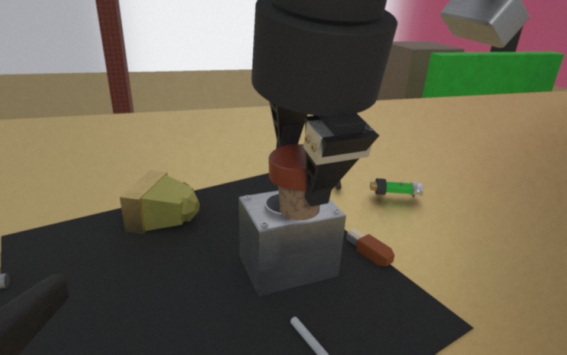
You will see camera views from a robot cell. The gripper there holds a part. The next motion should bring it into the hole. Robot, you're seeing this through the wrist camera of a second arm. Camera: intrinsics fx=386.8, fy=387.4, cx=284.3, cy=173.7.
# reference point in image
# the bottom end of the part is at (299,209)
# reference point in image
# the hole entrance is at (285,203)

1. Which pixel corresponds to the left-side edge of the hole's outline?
(266,201)
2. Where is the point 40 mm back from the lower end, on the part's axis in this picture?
(299,158)
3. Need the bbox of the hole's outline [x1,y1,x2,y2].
[266, 193, 305, 213]
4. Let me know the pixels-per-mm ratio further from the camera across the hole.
0.7
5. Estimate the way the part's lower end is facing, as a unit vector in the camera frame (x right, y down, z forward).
[0.02, 0.89, 0.45]
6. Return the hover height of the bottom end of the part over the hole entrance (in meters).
0.009 m
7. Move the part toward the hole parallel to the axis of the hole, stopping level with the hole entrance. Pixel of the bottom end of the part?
(299,219)
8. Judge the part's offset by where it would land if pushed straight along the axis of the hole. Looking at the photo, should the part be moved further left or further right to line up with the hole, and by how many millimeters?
Further left, 11 mm
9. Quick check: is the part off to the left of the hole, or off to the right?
It's off to the right.
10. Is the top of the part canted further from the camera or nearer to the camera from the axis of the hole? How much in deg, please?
nearer, 1°
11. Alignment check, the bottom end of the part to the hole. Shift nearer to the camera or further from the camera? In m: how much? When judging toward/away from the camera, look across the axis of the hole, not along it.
further, 0.023 m
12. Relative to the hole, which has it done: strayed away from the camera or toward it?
toward
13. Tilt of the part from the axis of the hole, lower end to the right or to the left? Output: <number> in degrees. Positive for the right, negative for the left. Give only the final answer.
3
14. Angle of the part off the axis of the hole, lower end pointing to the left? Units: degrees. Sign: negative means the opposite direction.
-3
